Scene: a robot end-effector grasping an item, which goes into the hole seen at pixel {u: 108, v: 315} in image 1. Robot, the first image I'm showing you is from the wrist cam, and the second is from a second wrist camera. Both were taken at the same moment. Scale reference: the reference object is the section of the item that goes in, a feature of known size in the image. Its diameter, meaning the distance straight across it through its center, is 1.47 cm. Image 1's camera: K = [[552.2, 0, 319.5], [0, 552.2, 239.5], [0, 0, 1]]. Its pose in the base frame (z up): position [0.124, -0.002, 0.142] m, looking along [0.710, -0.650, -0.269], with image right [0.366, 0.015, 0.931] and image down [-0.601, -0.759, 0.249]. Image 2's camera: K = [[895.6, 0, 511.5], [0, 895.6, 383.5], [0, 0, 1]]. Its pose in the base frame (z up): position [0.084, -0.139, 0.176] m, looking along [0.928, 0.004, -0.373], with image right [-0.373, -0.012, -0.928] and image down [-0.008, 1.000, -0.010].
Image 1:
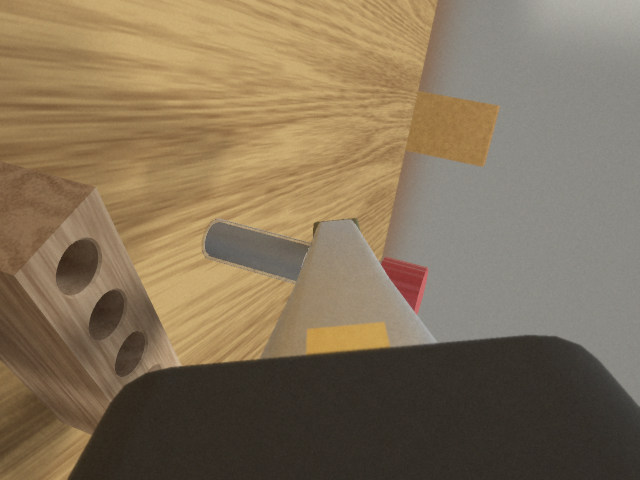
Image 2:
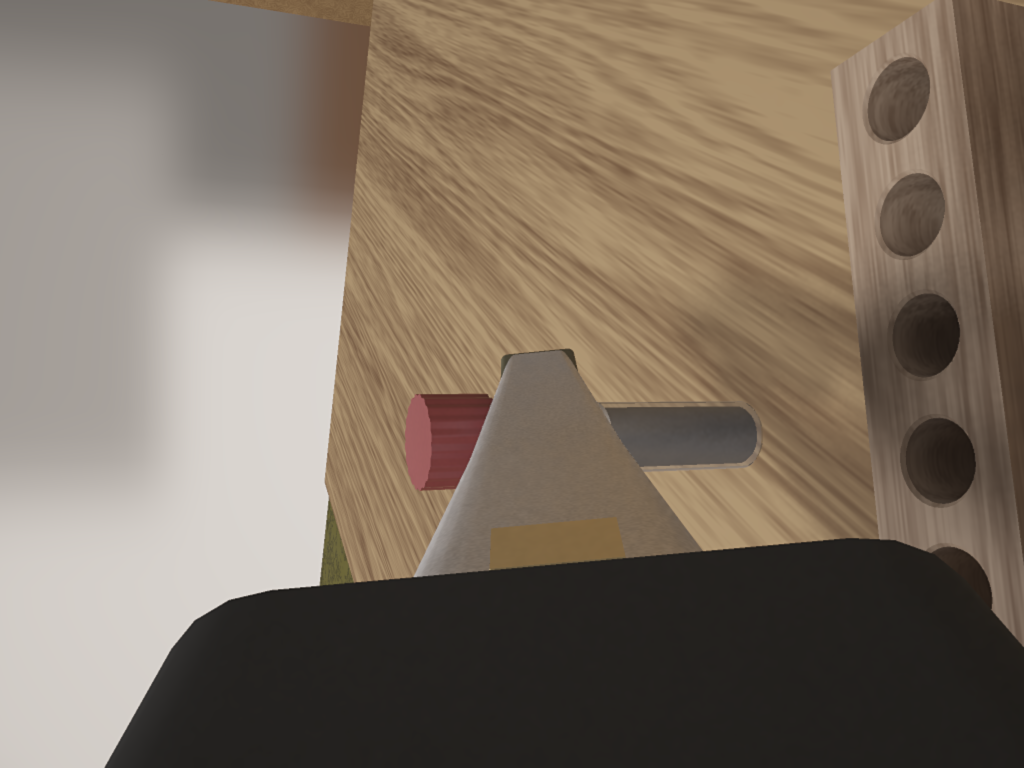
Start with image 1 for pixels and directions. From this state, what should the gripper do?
Move the item 33.1 mm down in the image and 29.7 mm closer to the camera. Then push it straight in.
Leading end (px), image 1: (211,238)
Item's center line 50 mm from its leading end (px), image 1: (346,275)
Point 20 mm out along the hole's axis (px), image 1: (167,335)
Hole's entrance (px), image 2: (936,460)
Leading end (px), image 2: (744,434)
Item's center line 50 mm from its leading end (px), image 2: (536,439)
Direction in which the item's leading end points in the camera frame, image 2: [0.93, 0.00, 0.37]
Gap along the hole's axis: 8.6 mm
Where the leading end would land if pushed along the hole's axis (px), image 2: (775,434)
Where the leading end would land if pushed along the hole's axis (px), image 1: (190,232)
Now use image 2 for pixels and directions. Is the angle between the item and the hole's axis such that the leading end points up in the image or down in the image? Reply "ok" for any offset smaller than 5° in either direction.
ok
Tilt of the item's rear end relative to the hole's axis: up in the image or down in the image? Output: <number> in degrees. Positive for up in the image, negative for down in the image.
0
